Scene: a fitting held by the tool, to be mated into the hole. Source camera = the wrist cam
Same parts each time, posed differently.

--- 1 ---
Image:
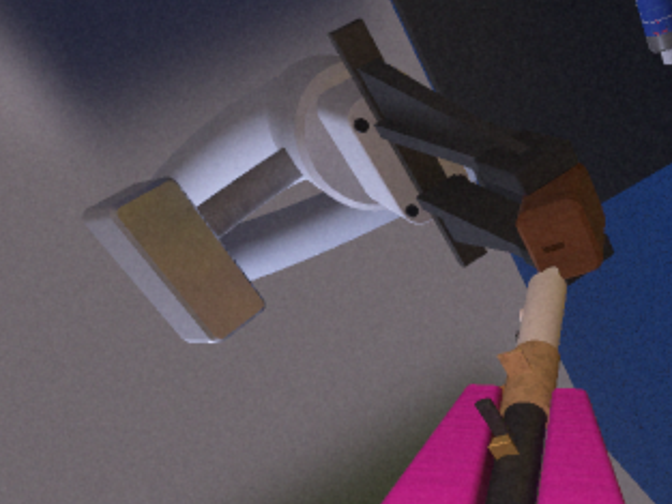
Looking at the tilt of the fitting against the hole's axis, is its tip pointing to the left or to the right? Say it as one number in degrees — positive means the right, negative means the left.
0
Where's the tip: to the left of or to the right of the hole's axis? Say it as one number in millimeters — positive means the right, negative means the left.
0.1
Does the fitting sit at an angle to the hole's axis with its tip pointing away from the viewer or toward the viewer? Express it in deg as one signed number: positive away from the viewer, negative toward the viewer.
0
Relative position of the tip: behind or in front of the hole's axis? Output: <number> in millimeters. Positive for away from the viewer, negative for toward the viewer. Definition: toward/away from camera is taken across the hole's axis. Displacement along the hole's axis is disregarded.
0.2
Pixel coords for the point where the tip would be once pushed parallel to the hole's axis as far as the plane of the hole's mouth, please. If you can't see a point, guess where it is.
(554, 249)

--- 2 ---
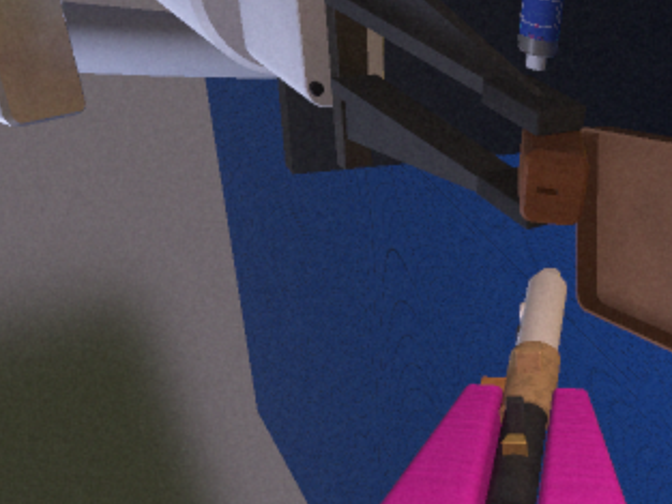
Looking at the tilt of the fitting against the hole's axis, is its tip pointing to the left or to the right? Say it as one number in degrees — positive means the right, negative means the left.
8
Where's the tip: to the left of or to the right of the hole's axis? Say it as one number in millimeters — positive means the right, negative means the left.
-1.0
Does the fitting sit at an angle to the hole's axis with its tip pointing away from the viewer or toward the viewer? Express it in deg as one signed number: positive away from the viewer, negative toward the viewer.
0
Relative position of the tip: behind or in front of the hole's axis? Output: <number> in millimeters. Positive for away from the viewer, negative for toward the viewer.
4.4
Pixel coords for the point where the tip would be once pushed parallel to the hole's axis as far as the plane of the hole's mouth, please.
(544, 208)

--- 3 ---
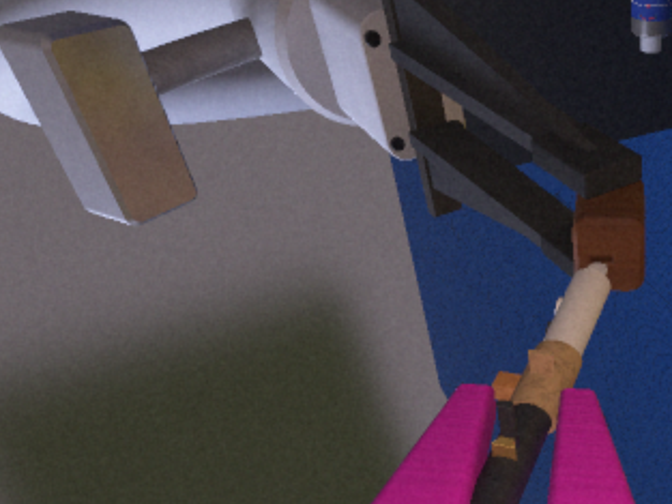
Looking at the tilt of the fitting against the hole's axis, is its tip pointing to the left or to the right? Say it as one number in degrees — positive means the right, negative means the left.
12
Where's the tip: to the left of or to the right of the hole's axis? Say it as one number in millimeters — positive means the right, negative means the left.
-0.2
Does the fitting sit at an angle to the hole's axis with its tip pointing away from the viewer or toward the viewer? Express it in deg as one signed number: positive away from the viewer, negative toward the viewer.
-1
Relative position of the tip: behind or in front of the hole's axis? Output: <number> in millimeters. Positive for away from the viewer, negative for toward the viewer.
-1.7
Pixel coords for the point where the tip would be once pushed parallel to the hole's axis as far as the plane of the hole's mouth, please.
(600, 253)

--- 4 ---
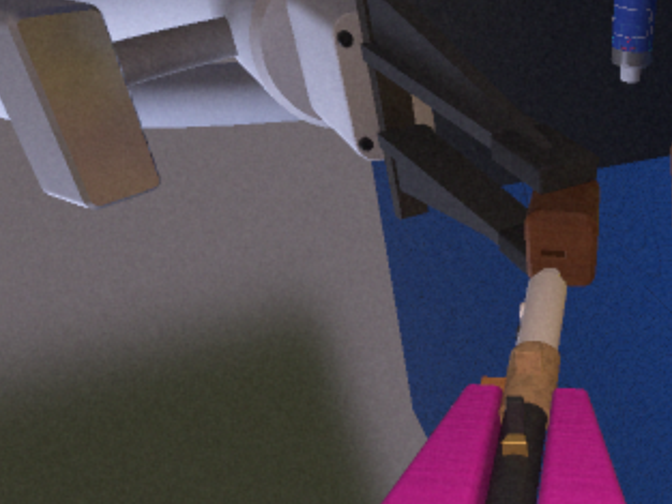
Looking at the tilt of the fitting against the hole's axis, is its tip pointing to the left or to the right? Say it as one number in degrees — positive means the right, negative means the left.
0
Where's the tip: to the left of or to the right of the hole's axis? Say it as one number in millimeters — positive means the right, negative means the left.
0.0
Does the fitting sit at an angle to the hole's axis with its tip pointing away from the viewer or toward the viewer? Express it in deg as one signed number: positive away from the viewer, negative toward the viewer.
0
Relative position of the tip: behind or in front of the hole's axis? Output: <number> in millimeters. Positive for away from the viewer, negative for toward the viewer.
0.0
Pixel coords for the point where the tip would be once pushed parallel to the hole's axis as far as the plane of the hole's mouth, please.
(553, 254)

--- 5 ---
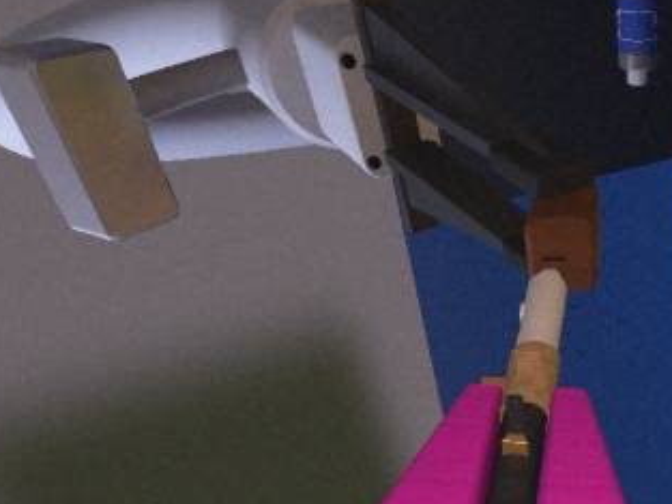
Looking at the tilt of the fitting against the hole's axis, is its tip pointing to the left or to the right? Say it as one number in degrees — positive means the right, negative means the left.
0
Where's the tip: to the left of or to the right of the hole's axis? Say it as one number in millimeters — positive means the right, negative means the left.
-0.4
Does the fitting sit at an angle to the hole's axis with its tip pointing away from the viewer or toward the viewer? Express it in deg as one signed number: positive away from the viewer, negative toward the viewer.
0
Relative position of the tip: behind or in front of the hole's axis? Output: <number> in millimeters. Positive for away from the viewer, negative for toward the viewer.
-1.5
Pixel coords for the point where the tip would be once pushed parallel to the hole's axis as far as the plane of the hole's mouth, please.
(553, 253)

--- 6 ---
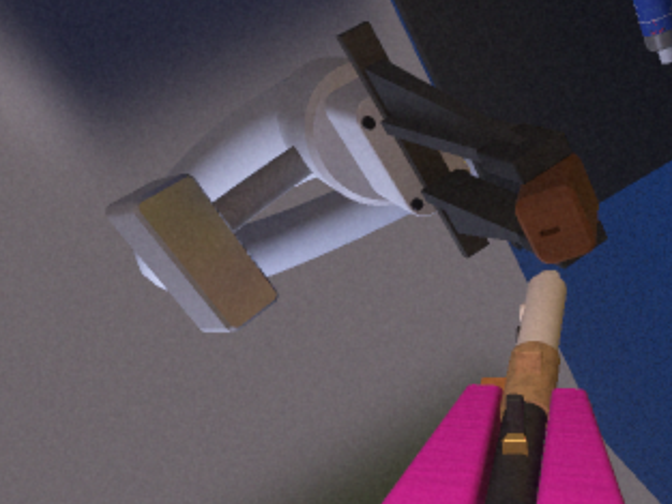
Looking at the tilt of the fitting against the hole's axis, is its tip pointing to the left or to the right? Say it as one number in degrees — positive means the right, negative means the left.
0
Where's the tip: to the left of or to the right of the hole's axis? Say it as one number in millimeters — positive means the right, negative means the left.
1.7
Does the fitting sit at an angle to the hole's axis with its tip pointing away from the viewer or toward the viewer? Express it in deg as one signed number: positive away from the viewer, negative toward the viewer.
1
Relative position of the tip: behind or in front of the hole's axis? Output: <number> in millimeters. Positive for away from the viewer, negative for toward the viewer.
-2.6
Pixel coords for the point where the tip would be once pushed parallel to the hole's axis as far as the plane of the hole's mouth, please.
(558, 224)

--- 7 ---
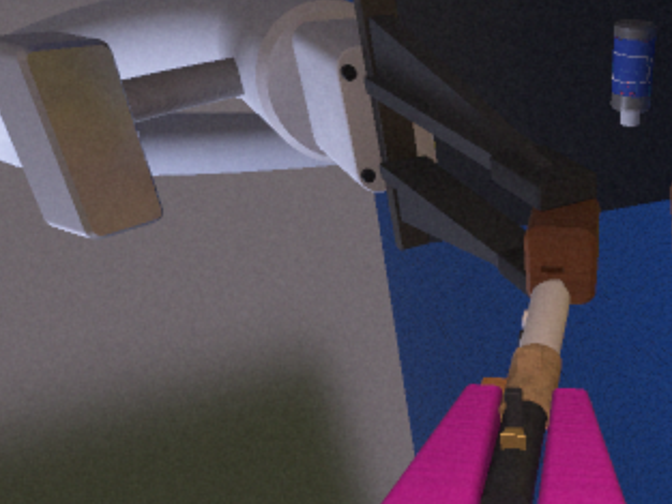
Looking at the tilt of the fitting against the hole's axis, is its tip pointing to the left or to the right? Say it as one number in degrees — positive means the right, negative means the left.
1
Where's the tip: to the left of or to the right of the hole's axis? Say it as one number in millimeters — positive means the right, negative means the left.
0.9
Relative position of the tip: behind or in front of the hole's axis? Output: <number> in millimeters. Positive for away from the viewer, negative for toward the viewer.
1.0
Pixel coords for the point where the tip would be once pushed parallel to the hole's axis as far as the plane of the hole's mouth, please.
(555, 275)

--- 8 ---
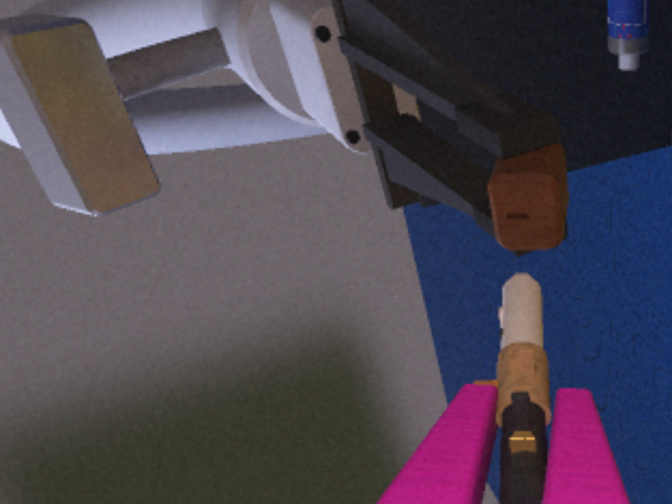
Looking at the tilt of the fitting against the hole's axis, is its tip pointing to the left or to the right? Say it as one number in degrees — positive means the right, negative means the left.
-7
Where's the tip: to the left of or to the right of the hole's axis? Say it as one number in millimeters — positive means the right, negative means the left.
3.7
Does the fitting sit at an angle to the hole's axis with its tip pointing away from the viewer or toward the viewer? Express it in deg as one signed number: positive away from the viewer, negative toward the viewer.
4
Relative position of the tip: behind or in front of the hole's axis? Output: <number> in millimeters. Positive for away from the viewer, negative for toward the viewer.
5.6
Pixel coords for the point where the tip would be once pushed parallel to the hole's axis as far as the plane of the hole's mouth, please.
(528, 241)
